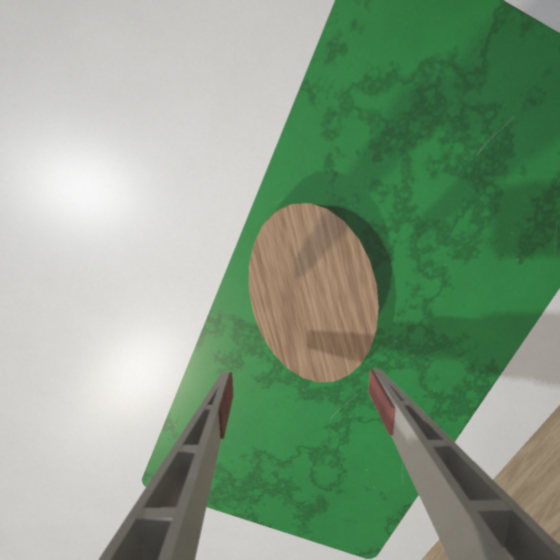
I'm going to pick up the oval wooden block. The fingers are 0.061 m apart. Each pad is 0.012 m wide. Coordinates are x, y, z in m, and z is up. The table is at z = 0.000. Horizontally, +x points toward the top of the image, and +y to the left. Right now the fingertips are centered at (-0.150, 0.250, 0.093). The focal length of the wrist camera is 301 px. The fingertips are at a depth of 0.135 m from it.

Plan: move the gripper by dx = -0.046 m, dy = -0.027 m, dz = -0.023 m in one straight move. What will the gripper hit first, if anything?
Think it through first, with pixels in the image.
Path of the gripper's tip: (301, 382) to (343, 430)
Height above the table: 0.093 m to 0.070 m
Nothing is in the way.
Answer: Nothing

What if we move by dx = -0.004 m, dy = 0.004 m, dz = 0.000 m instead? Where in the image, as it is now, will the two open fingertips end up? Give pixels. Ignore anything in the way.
(225, 391) and (360, 389)

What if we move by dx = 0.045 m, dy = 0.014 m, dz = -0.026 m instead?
(209, 273) and (332, 271)

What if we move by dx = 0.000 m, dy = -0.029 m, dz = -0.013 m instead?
(296, 367) and (420, 365)
